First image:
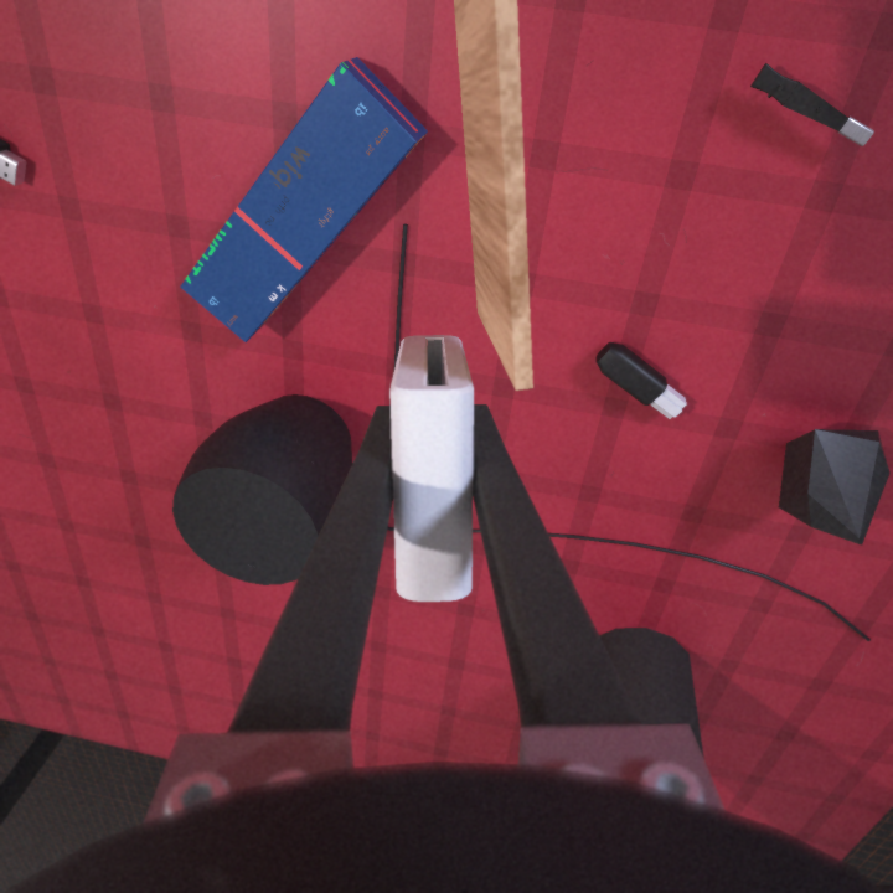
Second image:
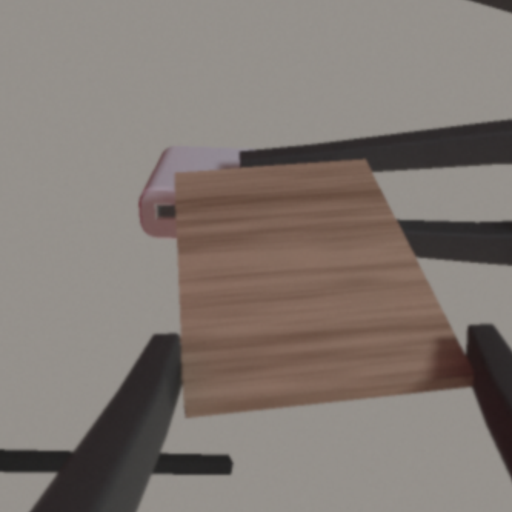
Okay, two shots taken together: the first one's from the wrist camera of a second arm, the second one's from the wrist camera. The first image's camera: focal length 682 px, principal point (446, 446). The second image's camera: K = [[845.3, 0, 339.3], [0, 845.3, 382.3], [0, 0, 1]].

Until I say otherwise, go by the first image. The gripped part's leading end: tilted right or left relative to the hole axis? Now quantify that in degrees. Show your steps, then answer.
Leading end at (500, 345)
50 mm back along its center line: (483, 62)
If it were straight, that would be at (506, 66)
The difference has a component of 24.9 px left
At about 5.77 px/mm, that's 24.9 / 5.77 = 4.3 mm
Its back end leans asin(4.3 / 50) = 5° that way, so its leading end points right
So: right, 5 degrees
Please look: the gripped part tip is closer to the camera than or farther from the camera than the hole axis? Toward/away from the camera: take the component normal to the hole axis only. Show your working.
The first image: leading end at (500, 345), hole at (435, 357)
The second image: leading end at (271, 171), hole at (250, 214)
Let g be the gap along the axis, d the offset away from the first image's camera, and s the offset to the right in the first image
s ≈ 13.5 mm
In the first image it looks 2.4 mm out along the axis: 0.98 g + 0.19 d - 0.01 s = 2.4
In the second image it looks 3.6 mm across the axis (right is positive): -0.99 d - 0.1 s = 3.6
Solving: g = 3.6 mm, d = -5.0 mm
So: closer
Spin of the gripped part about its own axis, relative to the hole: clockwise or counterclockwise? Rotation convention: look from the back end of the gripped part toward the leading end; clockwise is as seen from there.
counterclockwise
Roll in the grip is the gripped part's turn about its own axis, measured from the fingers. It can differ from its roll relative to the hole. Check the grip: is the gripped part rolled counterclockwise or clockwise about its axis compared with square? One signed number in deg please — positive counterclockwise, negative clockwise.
-1
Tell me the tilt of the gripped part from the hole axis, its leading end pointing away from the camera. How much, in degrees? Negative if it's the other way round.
+8
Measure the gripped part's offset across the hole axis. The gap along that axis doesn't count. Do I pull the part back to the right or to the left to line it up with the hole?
left
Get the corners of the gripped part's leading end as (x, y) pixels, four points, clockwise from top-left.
(477, 313), (490, 312), (533, 389), (515, 391)
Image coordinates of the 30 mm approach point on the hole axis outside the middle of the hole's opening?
(433, 206)
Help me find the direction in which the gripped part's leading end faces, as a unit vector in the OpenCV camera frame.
[0.09, 0.89, 0.45]
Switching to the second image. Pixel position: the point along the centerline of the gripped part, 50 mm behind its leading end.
(296, 262)
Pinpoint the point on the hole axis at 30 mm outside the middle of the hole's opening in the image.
(243, 257)
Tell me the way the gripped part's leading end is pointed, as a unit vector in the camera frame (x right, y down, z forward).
[-0.17, -0.59, 0.79]
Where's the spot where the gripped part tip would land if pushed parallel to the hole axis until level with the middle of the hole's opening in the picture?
(271, 167)
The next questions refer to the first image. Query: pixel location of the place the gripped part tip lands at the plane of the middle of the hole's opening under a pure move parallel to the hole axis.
(500, 362)
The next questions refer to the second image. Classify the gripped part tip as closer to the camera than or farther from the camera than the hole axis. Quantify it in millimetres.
closer, 13.9 mm
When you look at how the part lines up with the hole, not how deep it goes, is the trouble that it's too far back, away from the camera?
No
